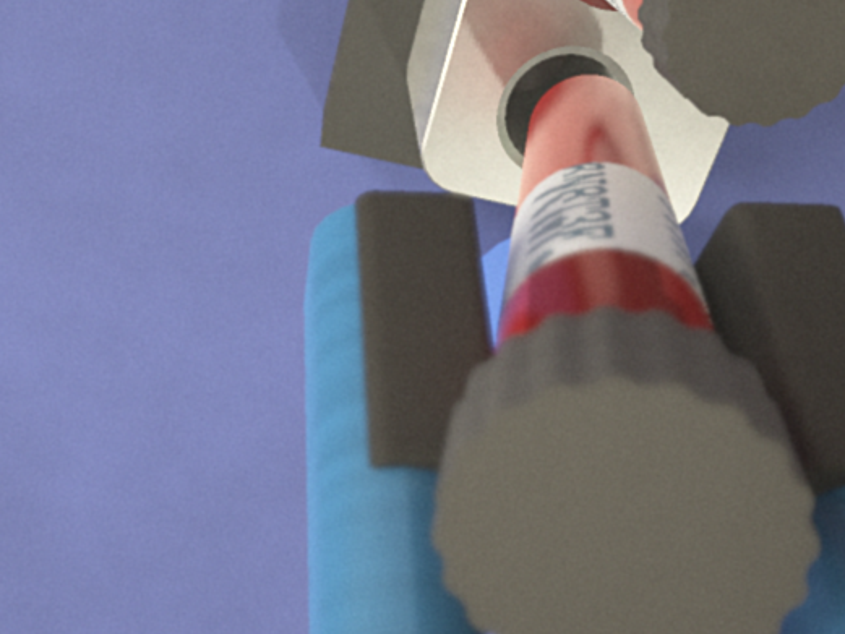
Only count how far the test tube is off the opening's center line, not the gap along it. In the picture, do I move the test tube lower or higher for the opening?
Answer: Move it lower in the picture.
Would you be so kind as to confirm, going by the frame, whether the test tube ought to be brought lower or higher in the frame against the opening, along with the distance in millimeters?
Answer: Lower, 0.7 mm
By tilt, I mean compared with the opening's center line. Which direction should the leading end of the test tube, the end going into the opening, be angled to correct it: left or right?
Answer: left
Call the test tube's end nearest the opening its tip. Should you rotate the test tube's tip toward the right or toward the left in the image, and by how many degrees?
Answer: Toward the left, 11°
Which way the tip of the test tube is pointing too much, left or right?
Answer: It points too much to the right.
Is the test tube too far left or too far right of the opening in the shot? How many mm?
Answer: Right, 1.2 mm
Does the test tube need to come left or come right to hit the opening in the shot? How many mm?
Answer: Left, 1.2 mm
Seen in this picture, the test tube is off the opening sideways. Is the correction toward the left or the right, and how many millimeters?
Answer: Toward the left, 1.2 mm
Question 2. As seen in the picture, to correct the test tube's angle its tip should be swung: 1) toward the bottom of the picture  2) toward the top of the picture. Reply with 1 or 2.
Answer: 2
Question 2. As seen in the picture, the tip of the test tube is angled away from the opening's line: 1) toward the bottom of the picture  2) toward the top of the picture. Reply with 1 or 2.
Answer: 1
